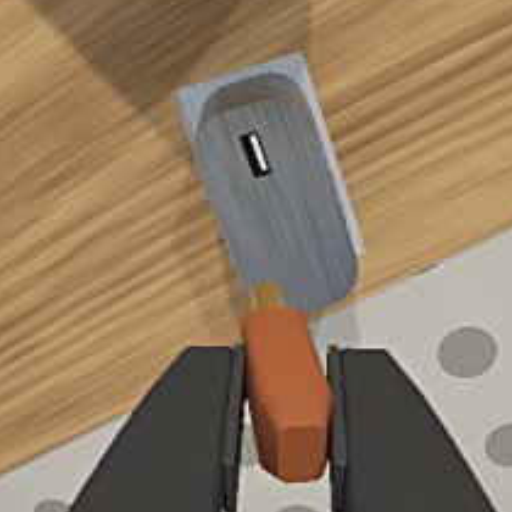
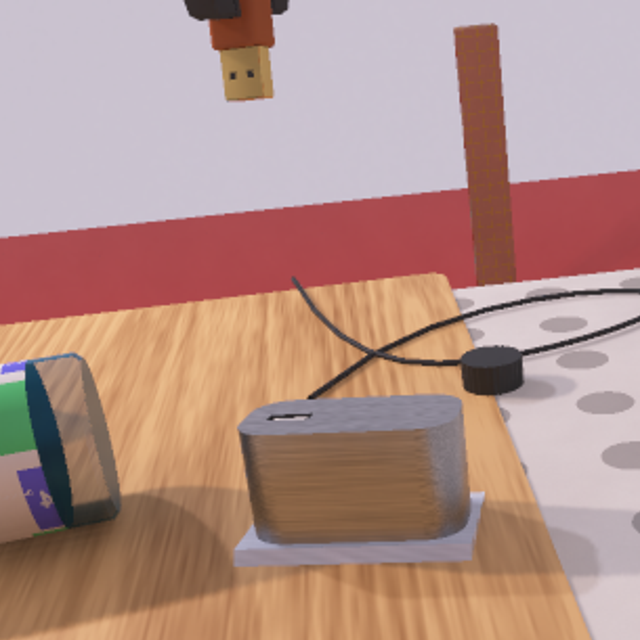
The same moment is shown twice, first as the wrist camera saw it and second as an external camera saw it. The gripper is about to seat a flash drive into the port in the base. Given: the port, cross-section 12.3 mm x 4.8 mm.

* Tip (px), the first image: [264, 314]
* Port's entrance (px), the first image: [255, 154]
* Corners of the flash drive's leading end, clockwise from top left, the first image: [250, 282], [277, 281], [277, 344], [251, 346]
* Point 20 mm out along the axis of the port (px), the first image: [255, 180]
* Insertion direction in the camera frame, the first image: [-0.02, -0.55, 0.84]
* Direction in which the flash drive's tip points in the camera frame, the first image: [-0.12, -0.51, 0.85]
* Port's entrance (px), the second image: [289, 416]
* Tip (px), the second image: [249, 99]
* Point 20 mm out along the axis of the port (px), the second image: [279, 347]
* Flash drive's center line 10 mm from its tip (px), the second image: [244, 56]
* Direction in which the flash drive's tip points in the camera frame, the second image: [0.06, 0.96, 0.28]
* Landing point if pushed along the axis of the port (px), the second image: [297, 416]
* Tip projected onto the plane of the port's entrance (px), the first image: [259, 161]
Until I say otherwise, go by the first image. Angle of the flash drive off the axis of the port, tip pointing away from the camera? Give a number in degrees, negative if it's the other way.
2
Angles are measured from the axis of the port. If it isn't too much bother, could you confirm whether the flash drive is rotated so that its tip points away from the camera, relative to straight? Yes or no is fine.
Yes
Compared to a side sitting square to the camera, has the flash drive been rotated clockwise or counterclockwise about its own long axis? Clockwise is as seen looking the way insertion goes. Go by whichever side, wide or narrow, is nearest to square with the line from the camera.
Clockwise
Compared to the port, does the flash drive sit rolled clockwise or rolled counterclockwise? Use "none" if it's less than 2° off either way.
Clockwise
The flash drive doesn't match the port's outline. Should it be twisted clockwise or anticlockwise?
anticlockwise
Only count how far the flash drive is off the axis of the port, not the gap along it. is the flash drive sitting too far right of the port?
yes
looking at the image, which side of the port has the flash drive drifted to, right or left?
right
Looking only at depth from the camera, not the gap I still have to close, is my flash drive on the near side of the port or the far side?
It's on the far side.
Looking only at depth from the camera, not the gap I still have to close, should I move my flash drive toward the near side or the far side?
Toward the near side.
